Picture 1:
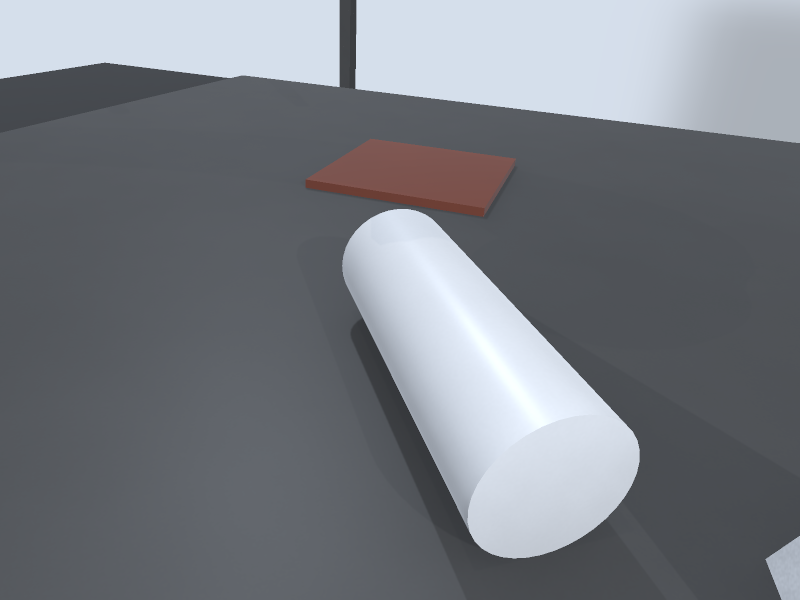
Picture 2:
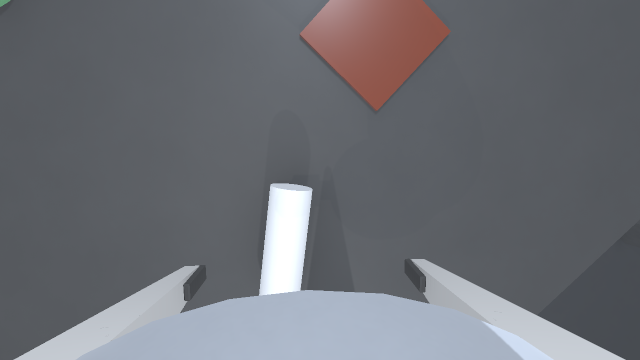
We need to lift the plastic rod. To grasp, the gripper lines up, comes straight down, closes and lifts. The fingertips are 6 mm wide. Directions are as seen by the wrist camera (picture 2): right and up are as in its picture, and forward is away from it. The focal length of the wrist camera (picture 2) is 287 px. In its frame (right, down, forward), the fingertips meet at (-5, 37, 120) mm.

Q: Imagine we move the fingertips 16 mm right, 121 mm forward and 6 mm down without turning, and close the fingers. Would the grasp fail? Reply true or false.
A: true

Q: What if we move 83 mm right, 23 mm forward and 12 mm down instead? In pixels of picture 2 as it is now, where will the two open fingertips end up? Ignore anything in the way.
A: (392, 279) and (553, 274)

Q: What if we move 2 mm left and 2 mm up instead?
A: (202, 266) and (400, 260)

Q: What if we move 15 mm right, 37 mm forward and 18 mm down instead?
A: (261, 283) and (412, 278)

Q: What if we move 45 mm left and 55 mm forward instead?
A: (167, 242) and (304, 238)

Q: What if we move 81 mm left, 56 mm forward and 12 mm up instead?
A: (109, 222) and (247, 219)

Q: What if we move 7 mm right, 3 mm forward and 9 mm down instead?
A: (226, 291) and (417, 284)

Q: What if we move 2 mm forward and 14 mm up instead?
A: (207, 237) and (403, 232)

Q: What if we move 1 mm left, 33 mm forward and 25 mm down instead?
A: (229, 299) and (384, 293)
